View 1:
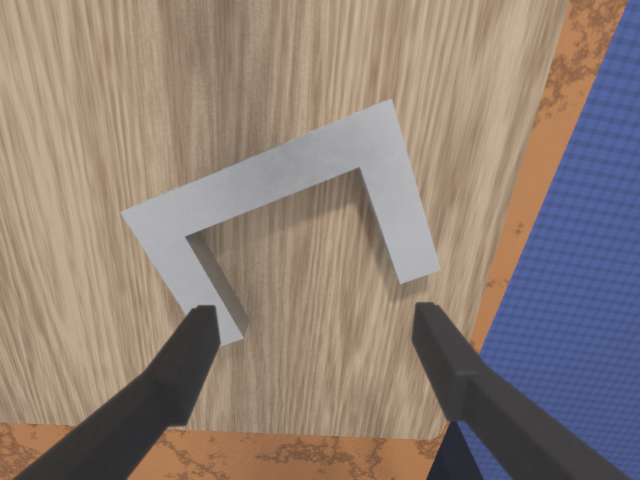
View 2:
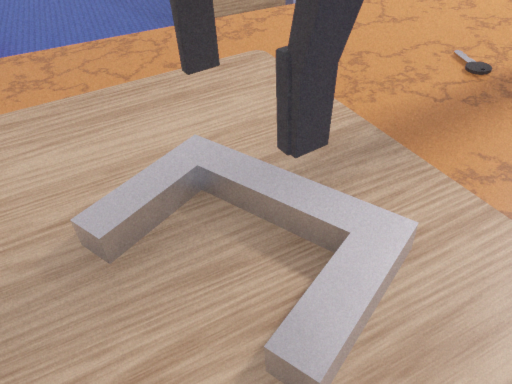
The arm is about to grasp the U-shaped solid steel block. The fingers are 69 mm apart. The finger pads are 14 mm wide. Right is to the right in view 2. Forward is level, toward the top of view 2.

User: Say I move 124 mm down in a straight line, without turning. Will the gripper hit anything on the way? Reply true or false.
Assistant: true
